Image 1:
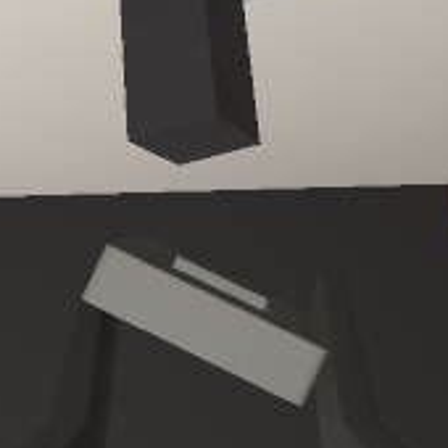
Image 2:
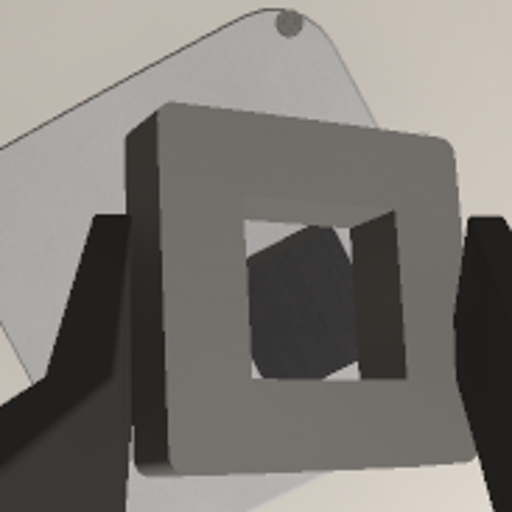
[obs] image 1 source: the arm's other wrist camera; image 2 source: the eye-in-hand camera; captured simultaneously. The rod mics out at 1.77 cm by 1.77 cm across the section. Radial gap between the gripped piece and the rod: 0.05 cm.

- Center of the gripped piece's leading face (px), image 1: [220, 283]
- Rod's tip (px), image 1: [195, 142]
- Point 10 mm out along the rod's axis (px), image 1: [200, 195]
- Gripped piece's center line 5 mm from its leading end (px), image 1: [208, 309]
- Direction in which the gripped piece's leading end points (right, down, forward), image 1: [0.43, -0.90, 0.04]
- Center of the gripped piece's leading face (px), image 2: [283, 304]
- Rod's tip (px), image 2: [303, 314]
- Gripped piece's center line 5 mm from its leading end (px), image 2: [307, 296]
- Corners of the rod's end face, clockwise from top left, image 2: [213, 286], [332, 224], [393, 343], [275, 403]
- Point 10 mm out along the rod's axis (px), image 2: [303, 323]
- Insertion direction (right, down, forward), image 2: [0.09, -0.09, 0.99]
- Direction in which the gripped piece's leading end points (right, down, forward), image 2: [-0.43, 0.18, 0.89]
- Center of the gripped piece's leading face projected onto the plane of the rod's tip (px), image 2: [287, 286]
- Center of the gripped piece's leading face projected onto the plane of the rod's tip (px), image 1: [208, 148]
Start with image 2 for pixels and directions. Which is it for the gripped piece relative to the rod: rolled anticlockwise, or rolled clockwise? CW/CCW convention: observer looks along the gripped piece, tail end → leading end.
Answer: Clockwise
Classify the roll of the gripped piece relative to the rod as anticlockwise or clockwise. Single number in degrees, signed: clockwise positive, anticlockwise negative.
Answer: +28.3
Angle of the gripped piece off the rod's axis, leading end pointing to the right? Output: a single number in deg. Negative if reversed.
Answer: -30.3
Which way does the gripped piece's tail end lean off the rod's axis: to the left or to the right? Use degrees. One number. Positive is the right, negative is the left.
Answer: +30.3
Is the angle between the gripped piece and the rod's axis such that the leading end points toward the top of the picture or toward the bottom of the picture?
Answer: Down
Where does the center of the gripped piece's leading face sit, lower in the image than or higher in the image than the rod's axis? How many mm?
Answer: Higher, 4 mm
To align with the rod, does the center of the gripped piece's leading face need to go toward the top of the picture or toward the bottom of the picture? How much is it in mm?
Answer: Down, 4 mm
